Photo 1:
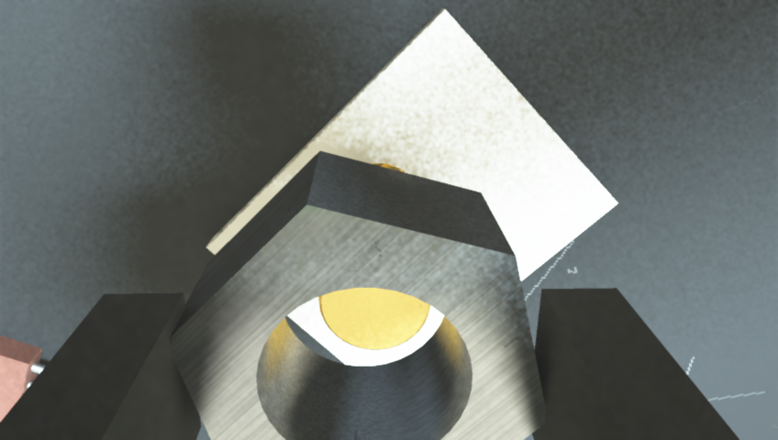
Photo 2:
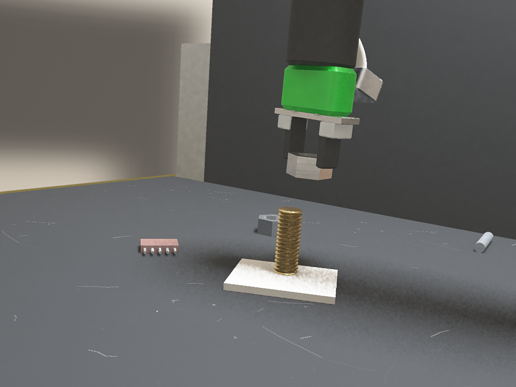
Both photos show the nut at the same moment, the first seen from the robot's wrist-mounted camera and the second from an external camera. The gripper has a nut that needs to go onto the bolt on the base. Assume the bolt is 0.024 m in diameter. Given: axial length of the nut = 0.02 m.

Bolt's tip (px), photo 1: (374, 304)
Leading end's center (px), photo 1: (364, 295)
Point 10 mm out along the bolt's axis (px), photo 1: (373, 330)
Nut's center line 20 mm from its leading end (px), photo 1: (365, 381)
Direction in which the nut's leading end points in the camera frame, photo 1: [-0.04, -0.37, 0.93]
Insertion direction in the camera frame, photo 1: [0.00, -0.37, 0.93]
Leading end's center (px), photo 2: (308, 175)
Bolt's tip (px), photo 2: (290, 209)
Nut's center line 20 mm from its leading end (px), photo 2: (310, 155)
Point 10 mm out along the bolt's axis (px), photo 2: (291, 199)
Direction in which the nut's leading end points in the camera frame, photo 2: [-0.09, 0.97, 0.21]
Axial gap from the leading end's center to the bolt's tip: 0.0321 m
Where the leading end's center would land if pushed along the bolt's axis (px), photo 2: (305, 207)
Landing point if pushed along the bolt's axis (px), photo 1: (371, 213)

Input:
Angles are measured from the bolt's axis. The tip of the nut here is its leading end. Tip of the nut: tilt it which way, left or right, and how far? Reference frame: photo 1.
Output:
2.4° to the right

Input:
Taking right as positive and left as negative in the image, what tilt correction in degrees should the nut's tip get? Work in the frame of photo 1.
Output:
2.4°

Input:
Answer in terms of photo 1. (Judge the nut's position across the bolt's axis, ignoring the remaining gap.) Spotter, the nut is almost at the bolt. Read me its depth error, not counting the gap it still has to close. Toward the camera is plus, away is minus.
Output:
+19.8 mm

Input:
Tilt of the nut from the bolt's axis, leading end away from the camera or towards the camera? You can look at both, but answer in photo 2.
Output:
Away

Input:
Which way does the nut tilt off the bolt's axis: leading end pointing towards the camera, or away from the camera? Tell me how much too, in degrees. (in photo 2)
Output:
Away, 1.9°

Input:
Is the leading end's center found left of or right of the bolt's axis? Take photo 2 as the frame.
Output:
Right

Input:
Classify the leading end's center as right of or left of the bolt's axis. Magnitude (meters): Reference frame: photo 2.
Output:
Right, 0.0147 m
